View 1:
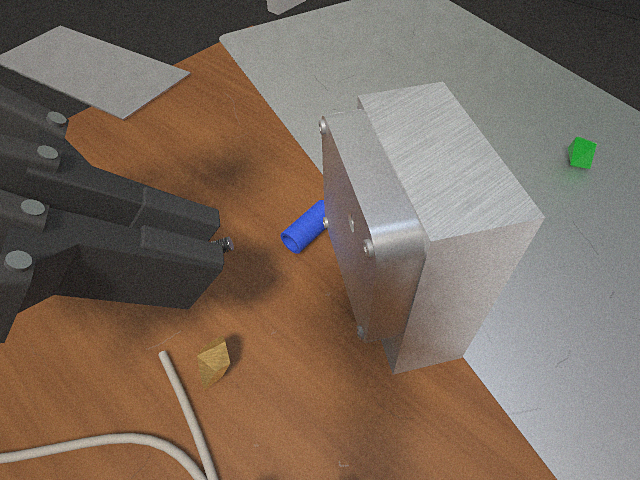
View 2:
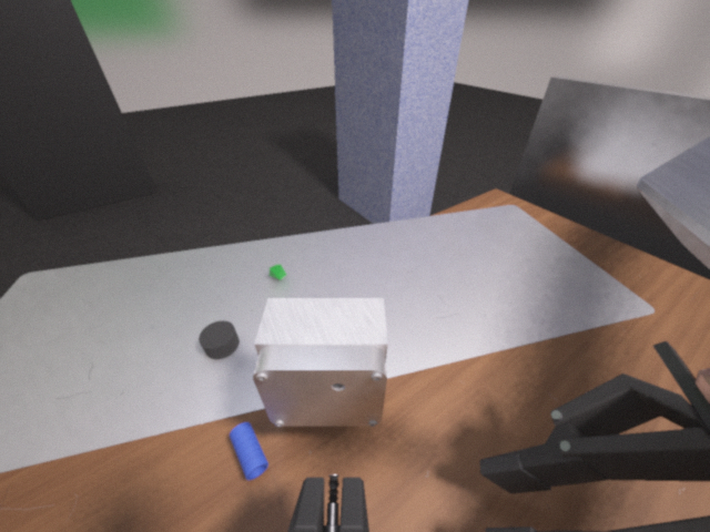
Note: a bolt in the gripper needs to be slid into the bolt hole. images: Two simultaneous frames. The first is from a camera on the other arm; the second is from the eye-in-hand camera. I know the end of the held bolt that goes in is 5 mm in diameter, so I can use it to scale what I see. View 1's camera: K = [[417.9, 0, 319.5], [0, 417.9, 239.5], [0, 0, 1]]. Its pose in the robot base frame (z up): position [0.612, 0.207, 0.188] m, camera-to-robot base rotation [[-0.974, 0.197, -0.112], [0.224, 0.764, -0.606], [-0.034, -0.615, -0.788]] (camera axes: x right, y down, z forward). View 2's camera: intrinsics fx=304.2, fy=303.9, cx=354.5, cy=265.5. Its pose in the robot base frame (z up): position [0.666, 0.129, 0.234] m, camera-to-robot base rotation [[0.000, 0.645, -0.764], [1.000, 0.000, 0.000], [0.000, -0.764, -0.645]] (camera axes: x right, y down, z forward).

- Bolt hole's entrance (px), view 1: (351, 221)
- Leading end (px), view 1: (231, 243)
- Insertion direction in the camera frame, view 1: [0.97, -0.20, 0.11]
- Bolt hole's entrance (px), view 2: (338, 387)
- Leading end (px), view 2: (334, 475)
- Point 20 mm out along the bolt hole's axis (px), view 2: (336, 426)
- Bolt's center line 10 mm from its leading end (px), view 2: (333, 505)
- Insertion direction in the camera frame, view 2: [0.00, -0.65, 0.76]
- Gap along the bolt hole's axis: 40 mm
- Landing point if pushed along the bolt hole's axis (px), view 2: (338, 385)
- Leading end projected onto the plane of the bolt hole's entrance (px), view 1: (351, 219)

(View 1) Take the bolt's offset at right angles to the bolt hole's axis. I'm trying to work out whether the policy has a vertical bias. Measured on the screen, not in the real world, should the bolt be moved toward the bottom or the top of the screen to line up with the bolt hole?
Bottom

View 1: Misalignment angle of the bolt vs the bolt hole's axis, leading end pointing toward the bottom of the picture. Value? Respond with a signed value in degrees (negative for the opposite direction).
-7

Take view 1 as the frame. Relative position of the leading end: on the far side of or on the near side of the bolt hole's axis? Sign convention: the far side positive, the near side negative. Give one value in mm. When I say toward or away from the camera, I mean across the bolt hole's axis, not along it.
-1

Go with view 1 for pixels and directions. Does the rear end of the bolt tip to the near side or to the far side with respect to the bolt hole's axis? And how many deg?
Far side, 9°

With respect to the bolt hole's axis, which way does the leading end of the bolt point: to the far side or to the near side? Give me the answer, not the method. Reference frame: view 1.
Near side

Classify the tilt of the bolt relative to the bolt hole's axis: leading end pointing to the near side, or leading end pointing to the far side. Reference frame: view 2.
Near side
